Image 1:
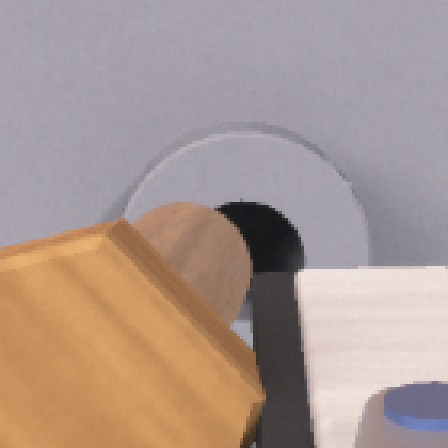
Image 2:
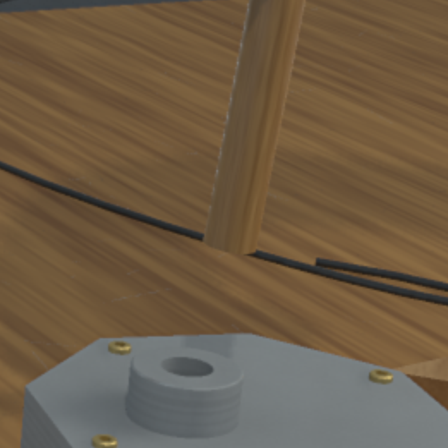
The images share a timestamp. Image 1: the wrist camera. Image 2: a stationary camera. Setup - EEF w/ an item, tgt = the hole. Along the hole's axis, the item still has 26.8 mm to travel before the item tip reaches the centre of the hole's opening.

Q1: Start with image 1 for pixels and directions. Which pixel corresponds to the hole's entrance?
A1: (244, 261)

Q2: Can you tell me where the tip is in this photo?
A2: (183, 269)

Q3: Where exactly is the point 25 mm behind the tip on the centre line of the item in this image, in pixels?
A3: (153, 308)

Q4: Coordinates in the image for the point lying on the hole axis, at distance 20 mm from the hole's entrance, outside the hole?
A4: (247, 295)

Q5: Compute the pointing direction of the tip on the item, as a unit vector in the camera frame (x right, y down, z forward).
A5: [0.07, -0.08, 0.99]

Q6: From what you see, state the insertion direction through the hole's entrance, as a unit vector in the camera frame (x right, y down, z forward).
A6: [-0.01, -0.11, 0.99]

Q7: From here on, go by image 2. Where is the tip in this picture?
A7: (229, 245)

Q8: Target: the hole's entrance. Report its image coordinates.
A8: (186, 366)

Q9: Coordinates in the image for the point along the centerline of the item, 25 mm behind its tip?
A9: (252, 127)

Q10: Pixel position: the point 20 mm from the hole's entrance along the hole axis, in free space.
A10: (196, 276)

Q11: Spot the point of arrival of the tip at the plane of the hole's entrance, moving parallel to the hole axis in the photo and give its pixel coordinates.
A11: (215, 367)

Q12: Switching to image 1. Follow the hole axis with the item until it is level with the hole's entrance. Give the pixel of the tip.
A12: (185, 226)

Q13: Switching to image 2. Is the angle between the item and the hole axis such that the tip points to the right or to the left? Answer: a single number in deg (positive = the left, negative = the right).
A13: 4.3

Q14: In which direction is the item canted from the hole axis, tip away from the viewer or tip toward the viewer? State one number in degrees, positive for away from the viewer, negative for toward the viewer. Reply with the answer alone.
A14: -1.7

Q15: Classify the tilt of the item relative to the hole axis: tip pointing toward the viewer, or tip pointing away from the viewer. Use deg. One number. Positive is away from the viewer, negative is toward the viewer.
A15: -1.7

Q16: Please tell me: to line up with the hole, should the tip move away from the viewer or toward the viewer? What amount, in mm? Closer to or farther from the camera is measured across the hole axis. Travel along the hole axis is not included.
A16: 2 mm toward

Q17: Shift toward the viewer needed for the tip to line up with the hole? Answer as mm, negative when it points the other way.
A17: 2

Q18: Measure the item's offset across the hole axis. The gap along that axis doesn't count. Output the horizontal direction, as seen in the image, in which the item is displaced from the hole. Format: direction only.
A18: right

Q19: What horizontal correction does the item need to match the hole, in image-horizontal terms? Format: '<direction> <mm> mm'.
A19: left 6 mm
